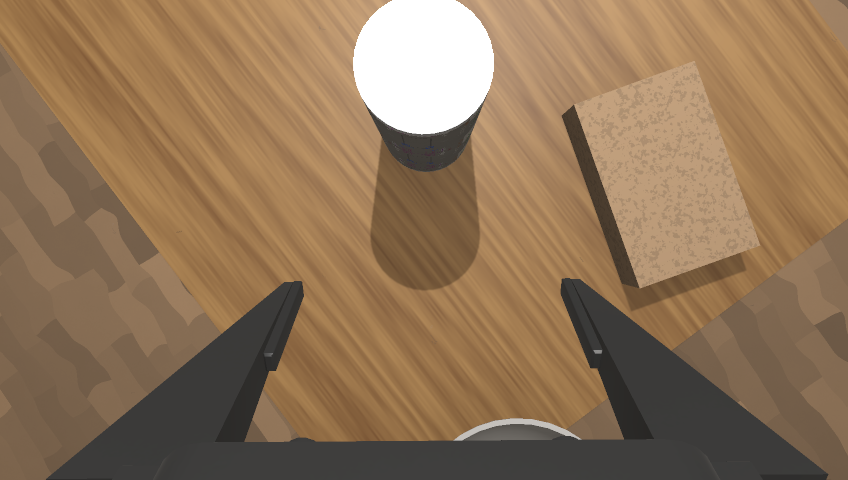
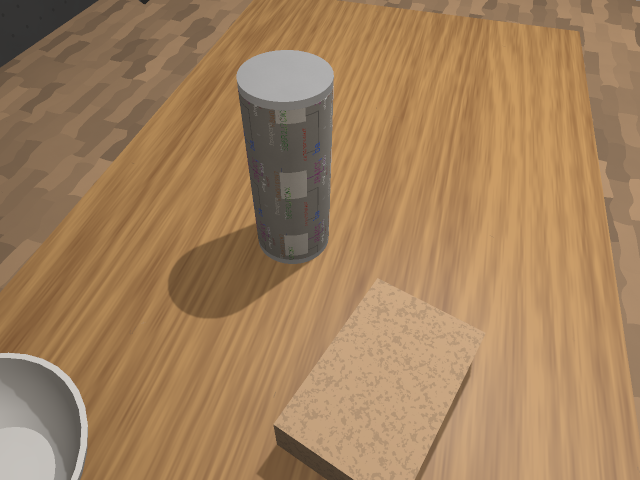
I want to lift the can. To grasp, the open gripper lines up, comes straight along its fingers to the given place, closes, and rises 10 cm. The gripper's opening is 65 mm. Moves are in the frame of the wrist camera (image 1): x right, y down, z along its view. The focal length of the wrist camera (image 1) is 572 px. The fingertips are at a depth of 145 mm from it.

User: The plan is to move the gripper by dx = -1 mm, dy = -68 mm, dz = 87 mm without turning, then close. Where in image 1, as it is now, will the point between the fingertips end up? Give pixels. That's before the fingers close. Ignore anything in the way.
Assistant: (426, 100)

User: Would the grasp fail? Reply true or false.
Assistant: false

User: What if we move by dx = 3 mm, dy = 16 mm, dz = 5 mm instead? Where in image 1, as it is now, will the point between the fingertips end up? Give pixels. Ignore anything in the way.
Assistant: (443, 345)

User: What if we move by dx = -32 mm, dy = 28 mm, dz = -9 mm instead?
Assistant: (296, 409)

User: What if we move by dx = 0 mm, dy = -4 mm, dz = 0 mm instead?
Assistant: (431, 270)

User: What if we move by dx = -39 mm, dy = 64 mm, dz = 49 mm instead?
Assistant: (315, 464)

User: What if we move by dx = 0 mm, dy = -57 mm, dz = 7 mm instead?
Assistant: (431, 70)

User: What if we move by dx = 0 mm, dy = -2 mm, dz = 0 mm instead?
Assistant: (431, 277)

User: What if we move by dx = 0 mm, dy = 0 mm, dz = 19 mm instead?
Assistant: (430, 280)

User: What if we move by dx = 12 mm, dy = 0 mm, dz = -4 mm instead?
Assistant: (482, 288)
